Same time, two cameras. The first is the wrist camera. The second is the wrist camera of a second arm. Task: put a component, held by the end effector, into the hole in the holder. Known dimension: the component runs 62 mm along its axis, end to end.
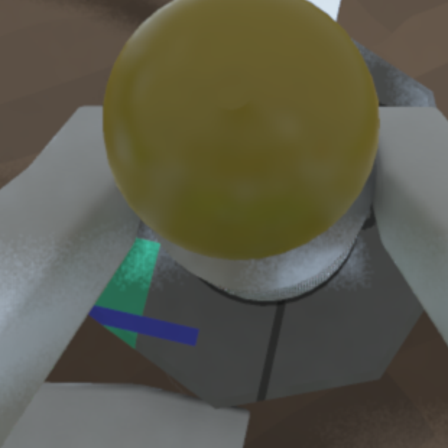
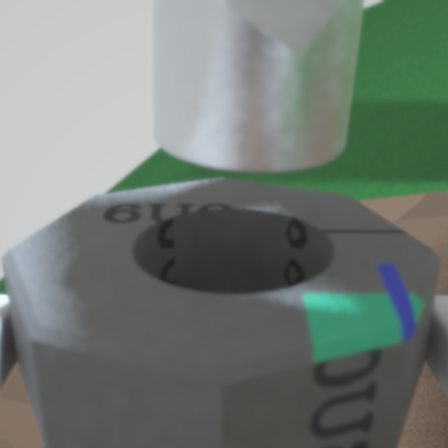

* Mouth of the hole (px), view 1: [266, 208]
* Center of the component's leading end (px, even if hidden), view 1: [266, 204]
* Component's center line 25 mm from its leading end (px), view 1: [257, 173]
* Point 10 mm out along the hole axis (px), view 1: [266, 196]
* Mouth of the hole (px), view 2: [233, 246]
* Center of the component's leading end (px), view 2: [248, 139]
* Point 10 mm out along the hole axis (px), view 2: [233, 178]
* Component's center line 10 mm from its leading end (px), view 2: [253, 61]
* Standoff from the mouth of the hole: 15.1 mm
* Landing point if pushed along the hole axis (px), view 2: [246, 245]
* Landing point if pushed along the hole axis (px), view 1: [265, 221]
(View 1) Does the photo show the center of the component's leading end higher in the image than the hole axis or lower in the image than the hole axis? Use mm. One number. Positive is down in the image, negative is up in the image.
1.9
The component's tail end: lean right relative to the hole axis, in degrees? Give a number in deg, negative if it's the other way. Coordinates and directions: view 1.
-2.7
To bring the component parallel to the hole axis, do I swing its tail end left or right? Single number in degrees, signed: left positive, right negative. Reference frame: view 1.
-2.7
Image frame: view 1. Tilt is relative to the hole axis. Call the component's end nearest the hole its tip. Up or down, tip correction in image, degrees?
Down 1.9°
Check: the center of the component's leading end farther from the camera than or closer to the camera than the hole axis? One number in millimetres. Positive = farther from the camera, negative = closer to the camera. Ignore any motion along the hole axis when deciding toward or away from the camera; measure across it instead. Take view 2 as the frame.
0.4
